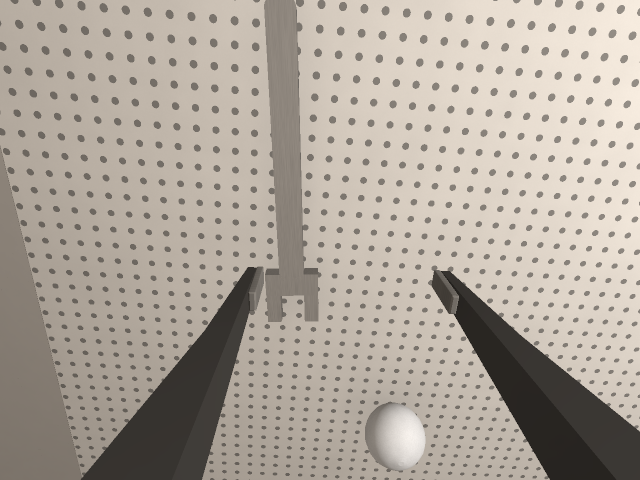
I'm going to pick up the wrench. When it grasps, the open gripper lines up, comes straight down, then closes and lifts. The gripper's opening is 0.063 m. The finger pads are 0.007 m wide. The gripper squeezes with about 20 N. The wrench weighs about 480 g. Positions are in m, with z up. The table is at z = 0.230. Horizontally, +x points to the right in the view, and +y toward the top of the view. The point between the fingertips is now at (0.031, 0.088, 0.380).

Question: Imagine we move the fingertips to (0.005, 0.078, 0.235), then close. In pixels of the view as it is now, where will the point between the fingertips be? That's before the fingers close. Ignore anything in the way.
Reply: (297, 200)

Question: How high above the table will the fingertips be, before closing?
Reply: 0.005 m

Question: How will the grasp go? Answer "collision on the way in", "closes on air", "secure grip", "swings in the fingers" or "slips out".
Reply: secure grip
